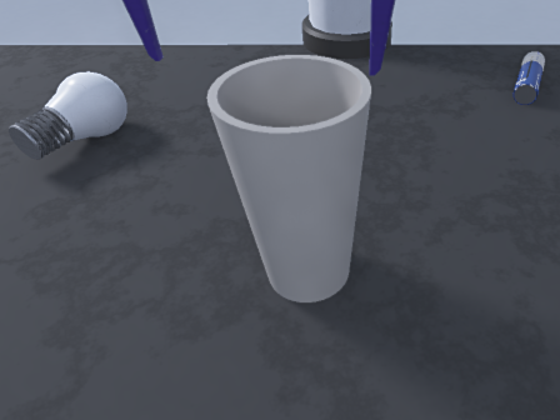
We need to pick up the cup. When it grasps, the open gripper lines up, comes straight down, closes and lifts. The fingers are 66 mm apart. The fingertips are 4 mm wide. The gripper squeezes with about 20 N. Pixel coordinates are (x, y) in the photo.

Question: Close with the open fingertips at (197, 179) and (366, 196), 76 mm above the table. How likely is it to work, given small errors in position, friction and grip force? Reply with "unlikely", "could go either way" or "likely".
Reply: unlikely
